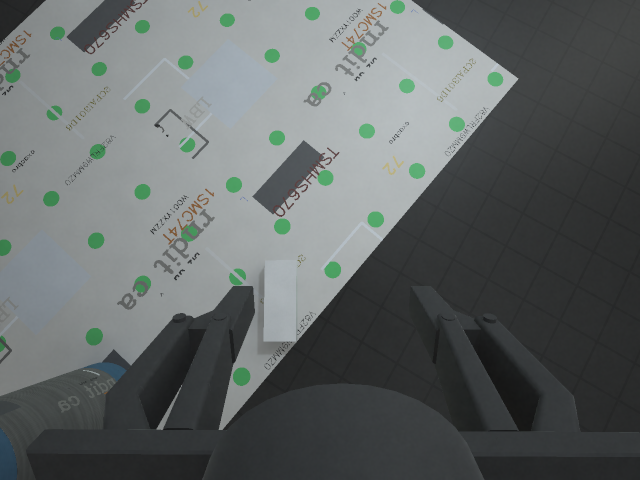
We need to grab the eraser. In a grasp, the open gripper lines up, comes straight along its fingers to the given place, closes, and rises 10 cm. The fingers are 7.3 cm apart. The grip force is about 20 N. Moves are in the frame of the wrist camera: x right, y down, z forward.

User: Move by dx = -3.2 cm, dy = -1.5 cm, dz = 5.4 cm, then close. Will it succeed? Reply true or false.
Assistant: false

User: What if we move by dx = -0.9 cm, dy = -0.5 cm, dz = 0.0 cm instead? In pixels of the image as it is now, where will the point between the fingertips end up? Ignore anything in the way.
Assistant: (313, 288)

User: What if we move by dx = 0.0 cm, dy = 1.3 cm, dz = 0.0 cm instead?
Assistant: (331, 327)
